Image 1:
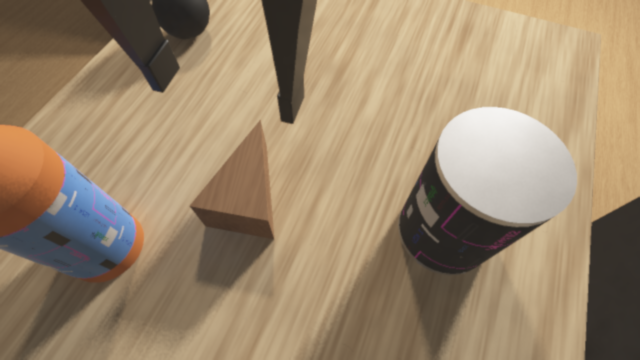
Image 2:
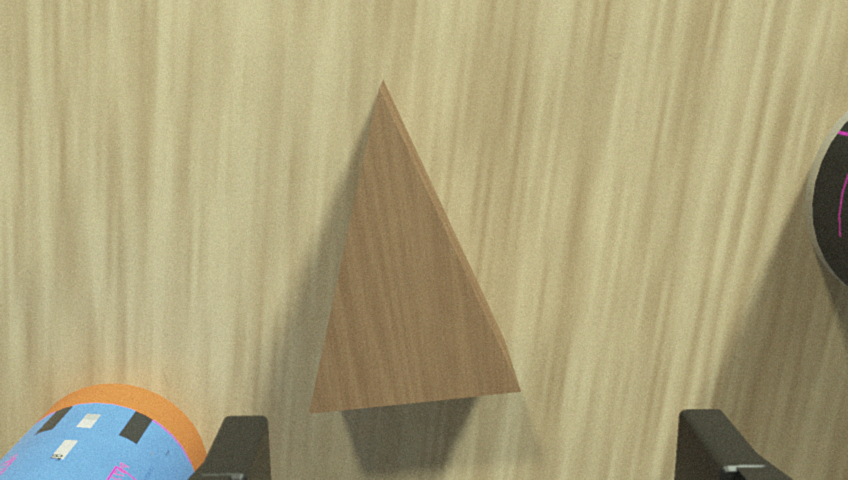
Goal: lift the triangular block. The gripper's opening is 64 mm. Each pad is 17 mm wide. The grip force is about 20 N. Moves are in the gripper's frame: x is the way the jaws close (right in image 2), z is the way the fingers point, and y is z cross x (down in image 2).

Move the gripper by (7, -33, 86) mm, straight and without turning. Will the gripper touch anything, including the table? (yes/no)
no

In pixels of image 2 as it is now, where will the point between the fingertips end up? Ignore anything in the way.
(477, 171)

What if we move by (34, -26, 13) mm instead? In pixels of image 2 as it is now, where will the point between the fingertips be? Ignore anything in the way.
(673, 286)

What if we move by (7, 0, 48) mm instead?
(487, 354)
